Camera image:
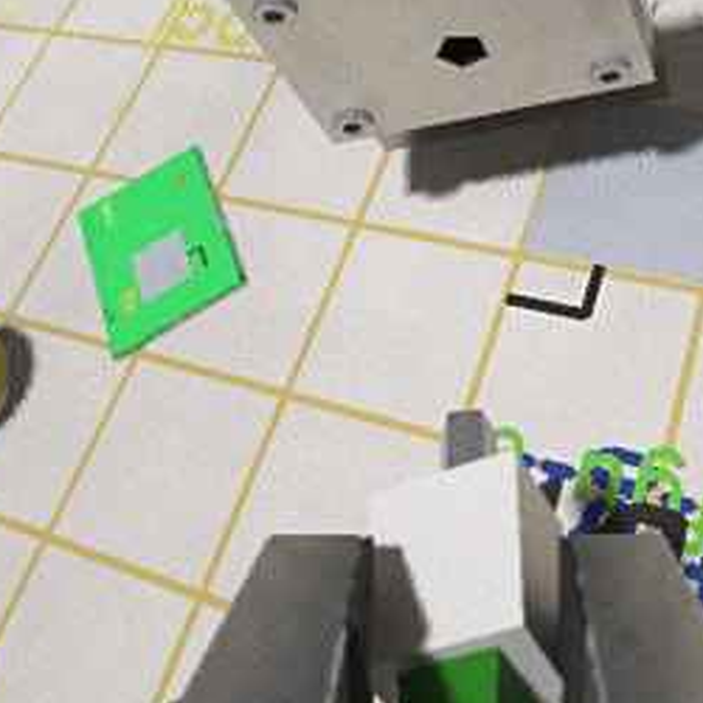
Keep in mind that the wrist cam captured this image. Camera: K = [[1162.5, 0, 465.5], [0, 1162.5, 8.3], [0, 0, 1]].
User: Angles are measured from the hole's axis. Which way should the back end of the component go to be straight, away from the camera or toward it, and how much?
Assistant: Away from the camera, 22 degrees.
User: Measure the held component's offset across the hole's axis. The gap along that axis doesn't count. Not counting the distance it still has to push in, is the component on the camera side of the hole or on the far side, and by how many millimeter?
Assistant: On the far side, 1.9 mm.
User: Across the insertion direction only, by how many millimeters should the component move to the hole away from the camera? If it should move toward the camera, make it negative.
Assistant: -1.9 mm
